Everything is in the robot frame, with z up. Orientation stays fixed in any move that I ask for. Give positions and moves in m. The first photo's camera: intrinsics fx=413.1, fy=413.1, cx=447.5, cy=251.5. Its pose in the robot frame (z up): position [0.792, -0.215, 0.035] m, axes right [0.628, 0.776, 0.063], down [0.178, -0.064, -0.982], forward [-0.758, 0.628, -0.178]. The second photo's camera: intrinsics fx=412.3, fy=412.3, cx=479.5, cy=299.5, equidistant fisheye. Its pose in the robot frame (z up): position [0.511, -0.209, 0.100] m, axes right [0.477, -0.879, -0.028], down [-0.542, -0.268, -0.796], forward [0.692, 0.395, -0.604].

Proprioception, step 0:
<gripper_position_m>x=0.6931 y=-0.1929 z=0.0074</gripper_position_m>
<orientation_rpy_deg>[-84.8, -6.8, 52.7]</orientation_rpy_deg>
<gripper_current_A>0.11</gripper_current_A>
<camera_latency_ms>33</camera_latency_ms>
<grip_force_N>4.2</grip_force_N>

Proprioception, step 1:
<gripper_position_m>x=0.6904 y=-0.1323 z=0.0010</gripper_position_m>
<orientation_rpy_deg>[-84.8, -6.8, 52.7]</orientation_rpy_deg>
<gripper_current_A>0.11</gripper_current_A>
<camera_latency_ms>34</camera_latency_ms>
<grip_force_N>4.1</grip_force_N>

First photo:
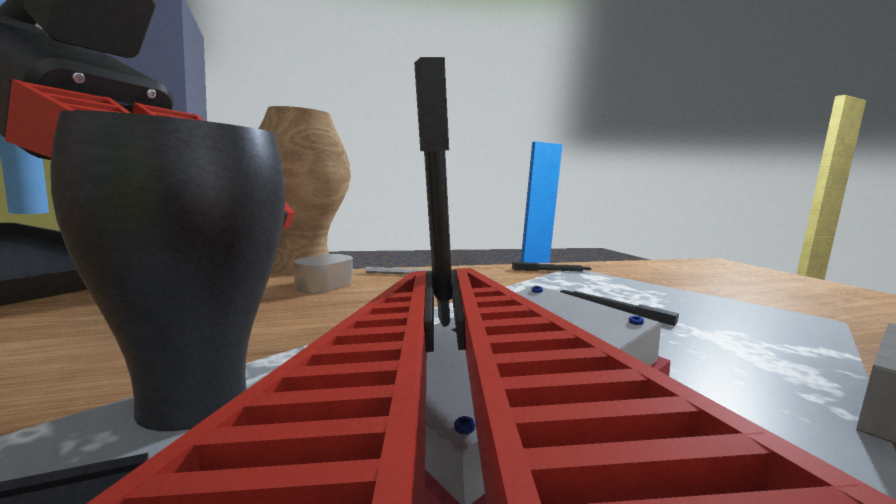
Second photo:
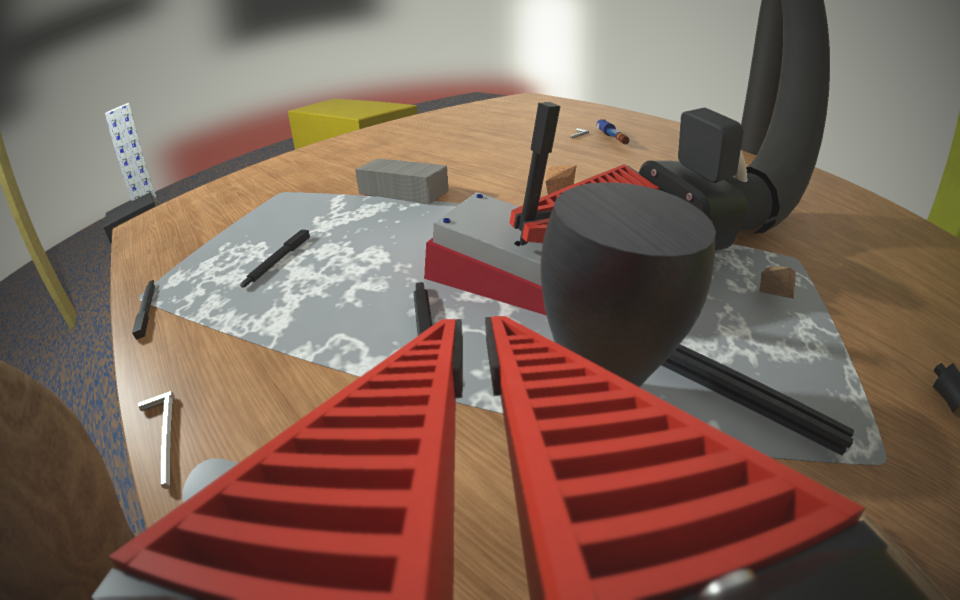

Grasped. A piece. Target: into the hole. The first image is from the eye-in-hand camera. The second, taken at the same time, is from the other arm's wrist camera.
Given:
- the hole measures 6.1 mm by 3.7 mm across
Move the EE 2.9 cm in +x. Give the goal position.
x=0.7194 y=-0.1323 z=0.0010
